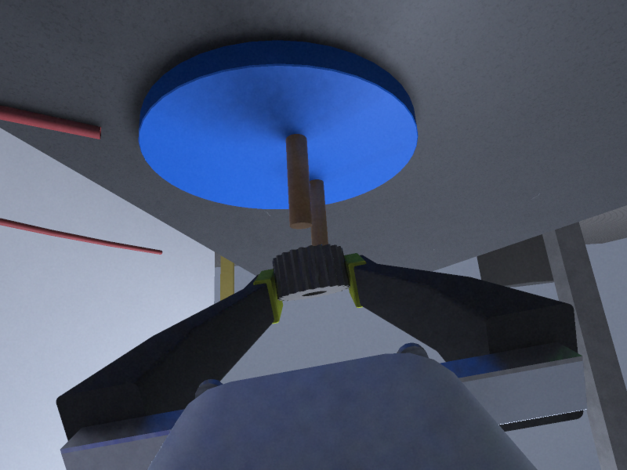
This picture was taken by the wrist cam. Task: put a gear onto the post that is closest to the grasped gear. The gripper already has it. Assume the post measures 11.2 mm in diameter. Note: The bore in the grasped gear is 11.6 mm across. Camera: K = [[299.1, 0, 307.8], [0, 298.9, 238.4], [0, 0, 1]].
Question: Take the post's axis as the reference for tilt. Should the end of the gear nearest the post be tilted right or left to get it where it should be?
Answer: right

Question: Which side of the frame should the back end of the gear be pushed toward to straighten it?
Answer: Left

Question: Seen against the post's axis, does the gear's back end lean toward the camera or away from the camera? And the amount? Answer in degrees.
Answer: Toward, 4°

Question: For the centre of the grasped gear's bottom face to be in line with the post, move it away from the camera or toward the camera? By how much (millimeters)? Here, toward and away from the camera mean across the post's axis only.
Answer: 0.0 mm
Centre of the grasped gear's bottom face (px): (307, 255)
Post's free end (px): (301, 225)
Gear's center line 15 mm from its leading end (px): (313, 286)
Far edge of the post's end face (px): (301, 228)
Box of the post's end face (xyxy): [289, 222, 312, 229]
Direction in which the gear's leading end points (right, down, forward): [-0.17, -0.94, 0.30]
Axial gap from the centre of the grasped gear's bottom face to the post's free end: 14.9 mm
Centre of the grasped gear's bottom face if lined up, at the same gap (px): (302, 255)
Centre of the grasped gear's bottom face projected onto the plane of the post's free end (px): (305, 225)
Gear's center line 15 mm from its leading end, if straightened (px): (309, 287)
